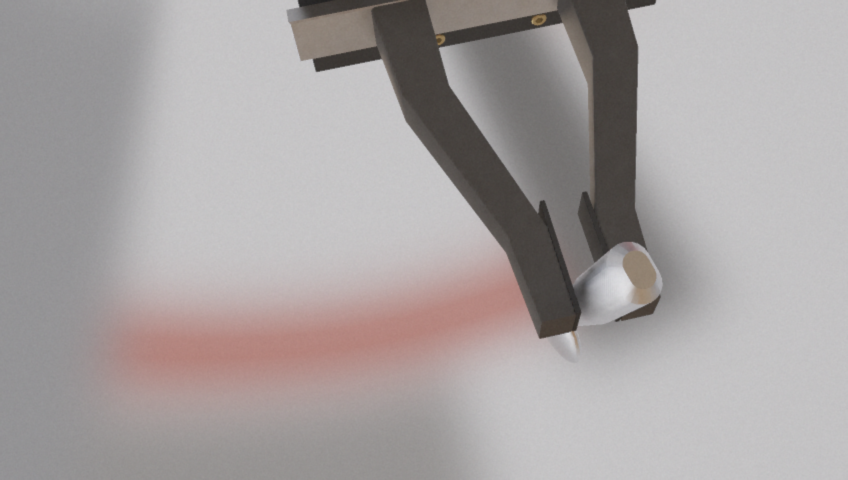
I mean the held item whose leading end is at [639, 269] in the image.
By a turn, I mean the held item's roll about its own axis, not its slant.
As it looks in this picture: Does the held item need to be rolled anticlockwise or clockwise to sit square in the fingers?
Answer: clockwise

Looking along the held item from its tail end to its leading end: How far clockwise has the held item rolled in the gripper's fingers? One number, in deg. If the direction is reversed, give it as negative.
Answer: 15

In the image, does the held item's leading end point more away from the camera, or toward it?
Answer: toward

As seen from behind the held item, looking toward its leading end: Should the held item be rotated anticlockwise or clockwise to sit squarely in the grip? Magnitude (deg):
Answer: anticlockwise, 15 degrees
